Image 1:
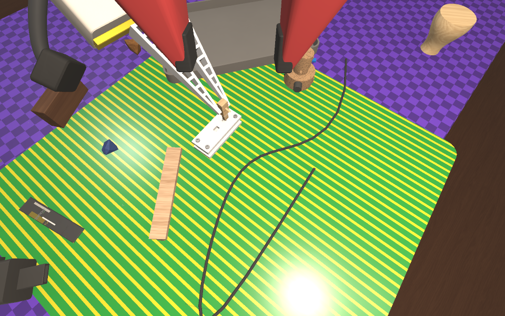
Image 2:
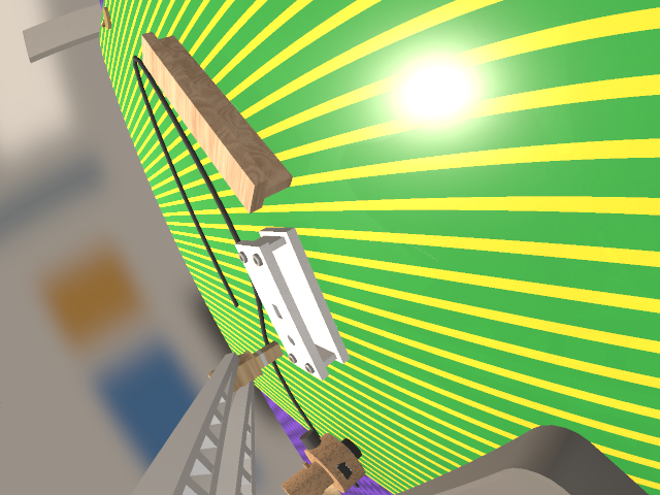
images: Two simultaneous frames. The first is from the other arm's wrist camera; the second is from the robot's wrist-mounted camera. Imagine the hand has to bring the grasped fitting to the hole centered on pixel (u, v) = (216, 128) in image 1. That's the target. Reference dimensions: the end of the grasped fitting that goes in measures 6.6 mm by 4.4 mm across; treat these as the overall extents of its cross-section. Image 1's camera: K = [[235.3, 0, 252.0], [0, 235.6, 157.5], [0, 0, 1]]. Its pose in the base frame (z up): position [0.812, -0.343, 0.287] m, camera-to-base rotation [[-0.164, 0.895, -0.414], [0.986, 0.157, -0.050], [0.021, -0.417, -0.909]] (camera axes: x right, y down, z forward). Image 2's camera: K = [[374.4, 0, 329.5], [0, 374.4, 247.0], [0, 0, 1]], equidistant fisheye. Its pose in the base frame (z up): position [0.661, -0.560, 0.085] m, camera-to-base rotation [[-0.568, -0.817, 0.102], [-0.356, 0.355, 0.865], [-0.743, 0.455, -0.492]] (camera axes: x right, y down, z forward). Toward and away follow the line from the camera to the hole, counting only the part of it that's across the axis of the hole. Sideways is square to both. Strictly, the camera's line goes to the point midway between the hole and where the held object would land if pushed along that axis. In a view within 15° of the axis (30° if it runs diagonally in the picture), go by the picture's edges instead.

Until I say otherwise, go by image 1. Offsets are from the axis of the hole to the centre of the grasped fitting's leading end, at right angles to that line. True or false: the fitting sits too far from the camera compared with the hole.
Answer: True
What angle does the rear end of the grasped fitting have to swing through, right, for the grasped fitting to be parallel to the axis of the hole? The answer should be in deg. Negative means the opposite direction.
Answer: 2
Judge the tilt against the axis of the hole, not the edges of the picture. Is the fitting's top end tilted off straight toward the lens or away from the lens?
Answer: Toward the lens, 2 degrees.
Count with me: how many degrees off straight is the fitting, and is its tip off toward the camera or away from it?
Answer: 2 degrees, away from the camera.
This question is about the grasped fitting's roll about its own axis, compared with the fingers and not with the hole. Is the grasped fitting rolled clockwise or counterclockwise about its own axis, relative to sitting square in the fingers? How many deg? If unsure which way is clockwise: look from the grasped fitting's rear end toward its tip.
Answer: Can't tell exactly from this view: somewhere between 4 degrees clockwise and 28 degrees counterclockwise. I'd look again from closer, or from another side.
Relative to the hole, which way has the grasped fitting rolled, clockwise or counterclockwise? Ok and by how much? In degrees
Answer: Hard to tell from this view: probably between 14 degrees clockwise and 19 degrees counterclockwise. A closer look or another angle would help.
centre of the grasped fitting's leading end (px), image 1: (225, 118)
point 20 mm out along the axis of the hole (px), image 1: (214, 119)
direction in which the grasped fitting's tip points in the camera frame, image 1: [0.01, 0.37, 0.93]
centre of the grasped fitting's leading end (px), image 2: (278, 347)
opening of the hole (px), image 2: (277, 311)
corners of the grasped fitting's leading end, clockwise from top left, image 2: (274, 340), (278, 343), (283, 355), (279, 351)
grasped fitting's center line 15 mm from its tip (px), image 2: (250, 364)
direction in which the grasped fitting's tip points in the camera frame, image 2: [0.76, -0.41, 0.51]
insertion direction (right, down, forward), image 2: [0.74, -0.45, 0.49]
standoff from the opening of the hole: 5.8 mm
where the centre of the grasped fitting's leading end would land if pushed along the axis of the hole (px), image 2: (289, 340)
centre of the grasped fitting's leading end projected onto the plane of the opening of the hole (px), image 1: (226, 120)
